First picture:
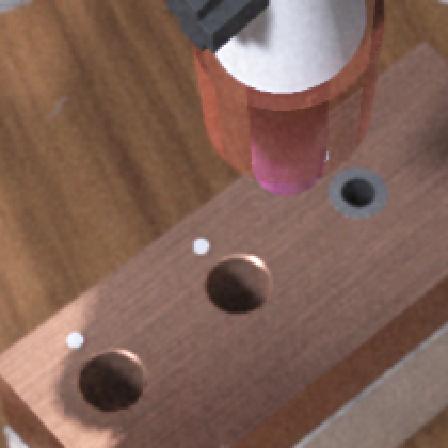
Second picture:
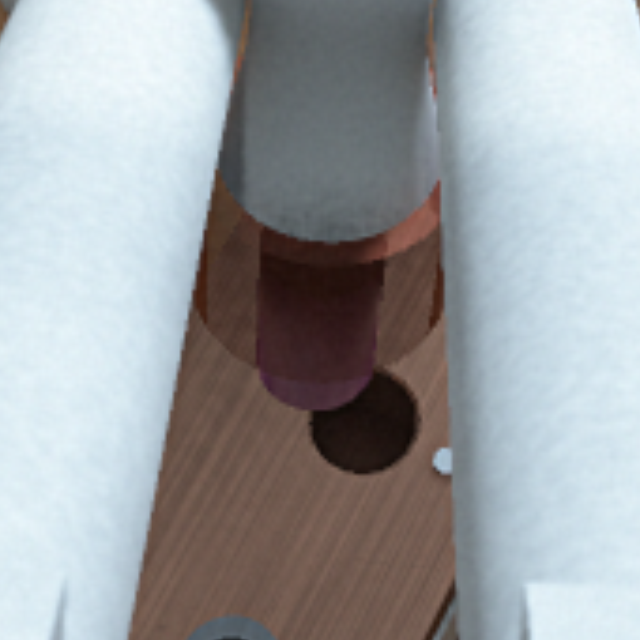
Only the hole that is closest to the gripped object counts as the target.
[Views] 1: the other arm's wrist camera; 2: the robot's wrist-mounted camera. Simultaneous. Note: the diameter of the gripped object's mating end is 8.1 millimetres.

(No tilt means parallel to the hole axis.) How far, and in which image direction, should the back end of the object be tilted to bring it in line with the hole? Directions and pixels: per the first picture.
4.7° to the right
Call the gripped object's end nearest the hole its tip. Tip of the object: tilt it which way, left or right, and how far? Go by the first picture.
4.7° to the left
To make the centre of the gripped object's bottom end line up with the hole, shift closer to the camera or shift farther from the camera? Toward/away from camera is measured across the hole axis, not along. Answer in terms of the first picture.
closer
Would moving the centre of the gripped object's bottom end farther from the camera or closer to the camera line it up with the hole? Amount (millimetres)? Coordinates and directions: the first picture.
closer, 1.0 mm
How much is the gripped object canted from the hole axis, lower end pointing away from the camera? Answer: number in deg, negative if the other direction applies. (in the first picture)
11.7
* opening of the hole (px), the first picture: (238, 284)
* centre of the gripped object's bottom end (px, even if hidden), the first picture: (288, 162)
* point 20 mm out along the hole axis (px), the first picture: (248, 190)
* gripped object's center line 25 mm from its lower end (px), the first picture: (287, 36)
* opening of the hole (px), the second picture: (363, 420)
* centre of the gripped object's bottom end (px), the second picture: (315, 361)
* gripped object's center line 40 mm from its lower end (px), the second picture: (339, 23)
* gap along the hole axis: 24.5 mm
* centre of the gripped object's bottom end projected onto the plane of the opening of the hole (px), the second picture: (315, 445)
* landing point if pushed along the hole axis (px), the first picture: (270, 281)
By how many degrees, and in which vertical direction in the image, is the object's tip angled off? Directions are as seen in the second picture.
12.5° down
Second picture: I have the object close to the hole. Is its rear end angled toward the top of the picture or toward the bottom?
Top
